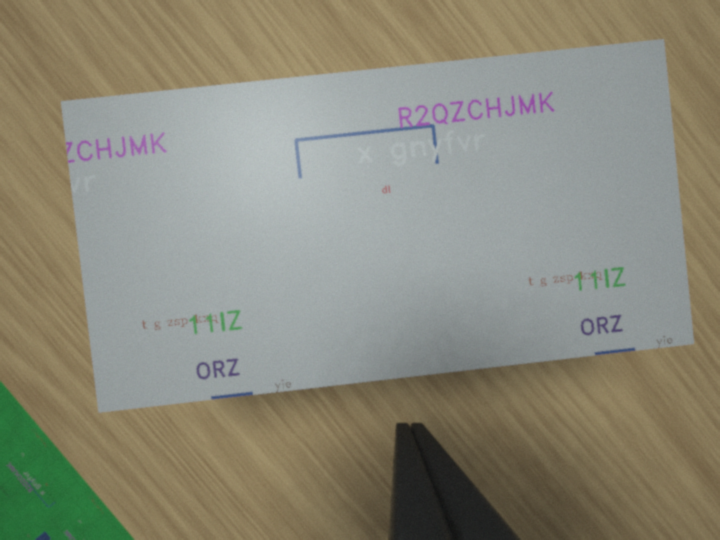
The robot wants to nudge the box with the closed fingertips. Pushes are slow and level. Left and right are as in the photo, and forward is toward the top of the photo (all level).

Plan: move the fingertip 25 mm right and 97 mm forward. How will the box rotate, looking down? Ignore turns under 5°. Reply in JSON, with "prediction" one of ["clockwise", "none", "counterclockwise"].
{"prediction": "counterclockwise"}

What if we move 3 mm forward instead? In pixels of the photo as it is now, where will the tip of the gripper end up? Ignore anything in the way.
(408, 437)

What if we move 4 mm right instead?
(419, 444)

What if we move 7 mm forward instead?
(408, 425)

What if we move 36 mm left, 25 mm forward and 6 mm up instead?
(306, 383)

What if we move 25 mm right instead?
(476, 444)
